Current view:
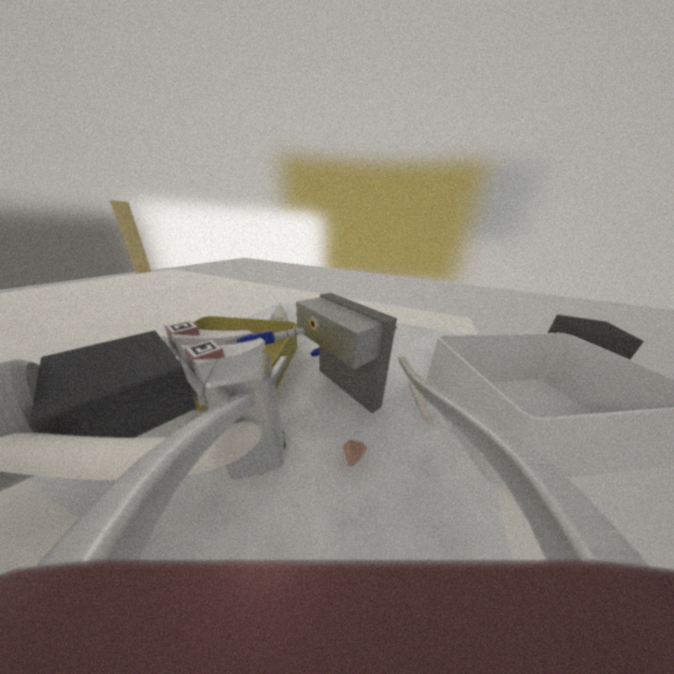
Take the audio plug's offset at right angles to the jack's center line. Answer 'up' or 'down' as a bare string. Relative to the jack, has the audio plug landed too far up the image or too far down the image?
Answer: down

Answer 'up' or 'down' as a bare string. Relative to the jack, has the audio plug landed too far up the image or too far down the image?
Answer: down

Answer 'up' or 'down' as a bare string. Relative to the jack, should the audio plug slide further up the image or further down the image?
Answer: up

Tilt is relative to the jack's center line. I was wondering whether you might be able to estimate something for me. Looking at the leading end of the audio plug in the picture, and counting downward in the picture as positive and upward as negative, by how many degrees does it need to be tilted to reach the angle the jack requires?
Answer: -5°

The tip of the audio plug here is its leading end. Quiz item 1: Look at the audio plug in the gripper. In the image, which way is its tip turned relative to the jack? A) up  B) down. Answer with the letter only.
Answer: B

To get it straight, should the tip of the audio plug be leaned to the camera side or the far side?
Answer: Lean it 8° to the far side.
